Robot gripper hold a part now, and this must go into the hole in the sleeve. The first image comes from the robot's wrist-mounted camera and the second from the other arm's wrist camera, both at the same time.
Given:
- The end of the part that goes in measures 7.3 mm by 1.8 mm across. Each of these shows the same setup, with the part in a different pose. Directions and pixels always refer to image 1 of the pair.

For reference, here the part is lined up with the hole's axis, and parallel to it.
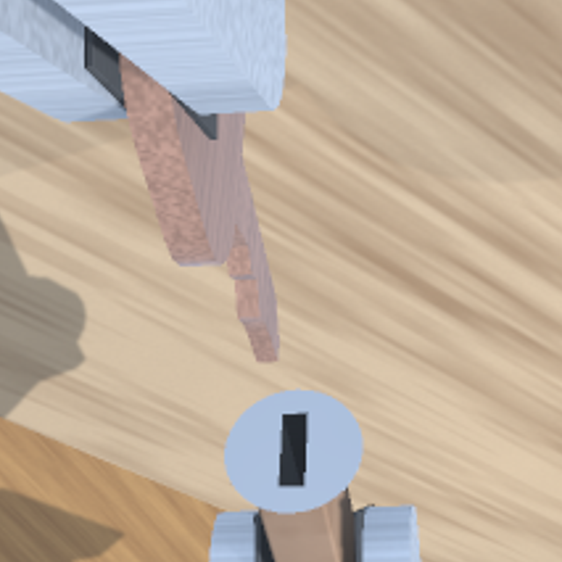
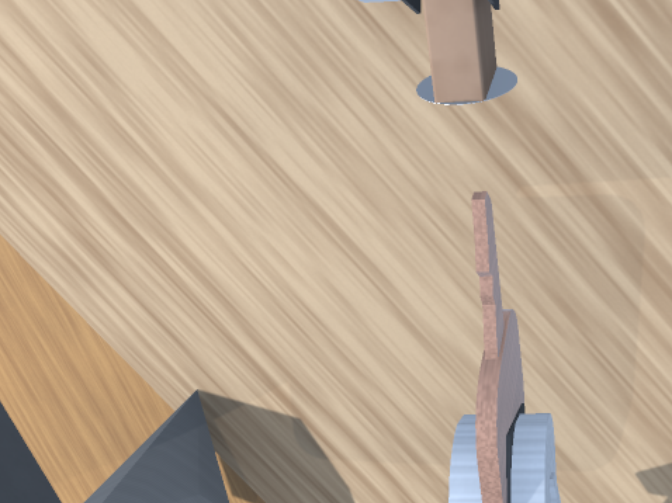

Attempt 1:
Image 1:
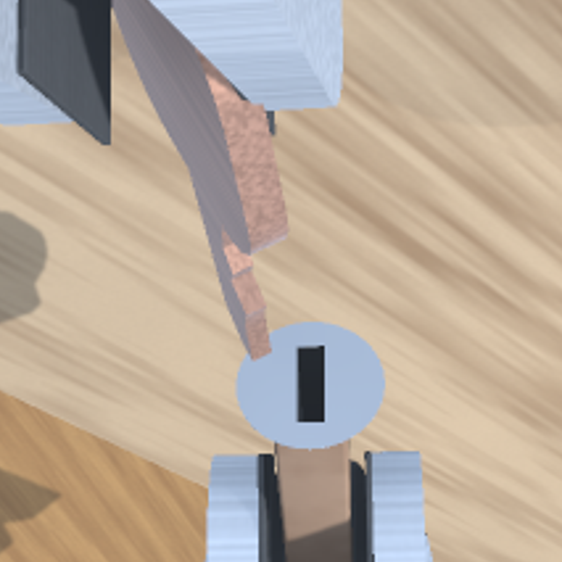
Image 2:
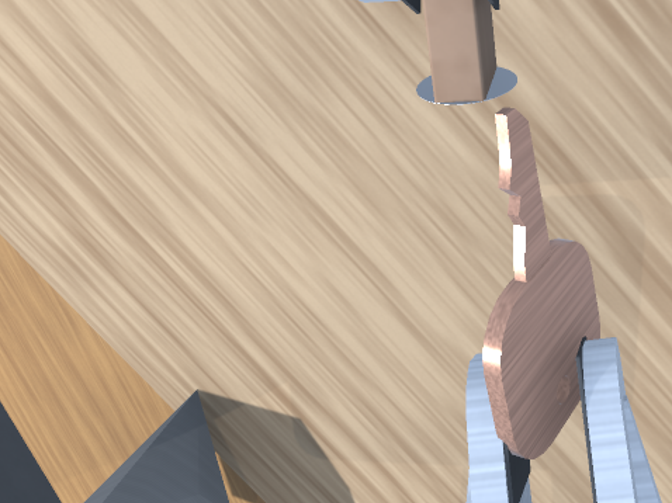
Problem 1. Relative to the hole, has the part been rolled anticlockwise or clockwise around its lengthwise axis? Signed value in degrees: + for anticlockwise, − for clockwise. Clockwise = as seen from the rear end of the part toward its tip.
26
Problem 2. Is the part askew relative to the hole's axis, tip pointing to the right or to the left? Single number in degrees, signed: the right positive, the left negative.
5
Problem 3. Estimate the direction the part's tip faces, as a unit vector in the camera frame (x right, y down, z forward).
[0.10, 0.66, 0.75]
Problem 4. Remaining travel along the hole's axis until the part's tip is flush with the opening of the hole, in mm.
4.5 mm
